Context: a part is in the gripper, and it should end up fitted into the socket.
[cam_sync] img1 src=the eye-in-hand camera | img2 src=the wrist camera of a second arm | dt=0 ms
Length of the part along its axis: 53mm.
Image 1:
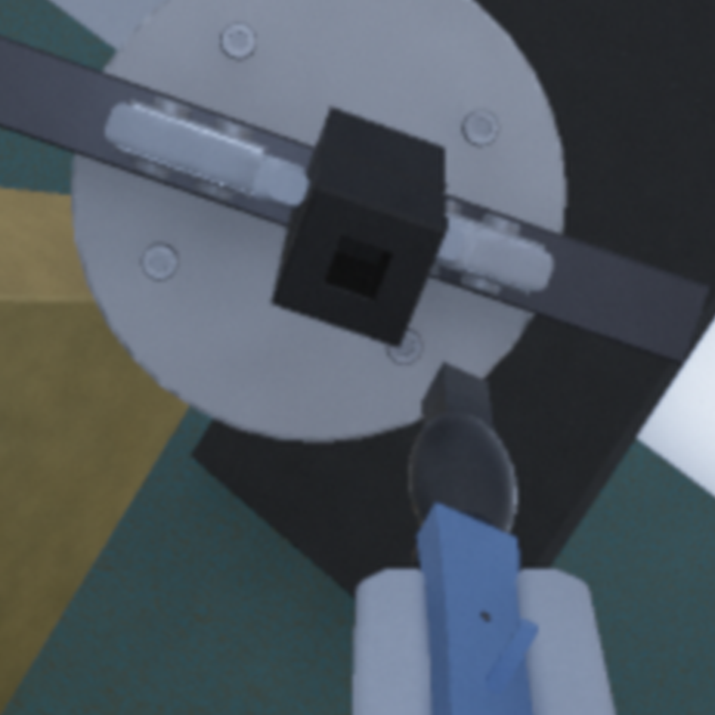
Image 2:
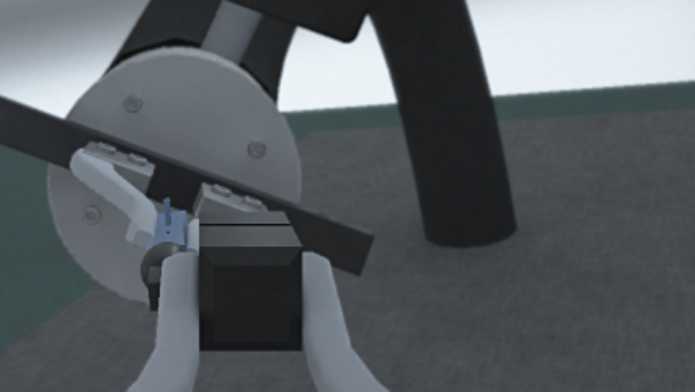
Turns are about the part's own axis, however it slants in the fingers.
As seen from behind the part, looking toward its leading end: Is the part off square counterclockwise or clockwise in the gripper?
clockwise
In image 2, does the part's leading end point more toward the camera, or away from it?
toward
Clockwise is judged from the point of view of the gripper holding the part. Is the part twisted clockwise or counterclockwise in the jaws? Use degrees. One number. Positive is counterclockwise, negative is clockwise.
-26
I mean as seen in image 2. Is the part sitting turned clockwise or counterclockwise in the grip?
counterclockwise
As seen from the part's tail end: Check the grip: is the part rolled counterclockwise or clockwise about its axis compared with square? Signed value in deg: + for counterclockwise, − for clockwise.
-26
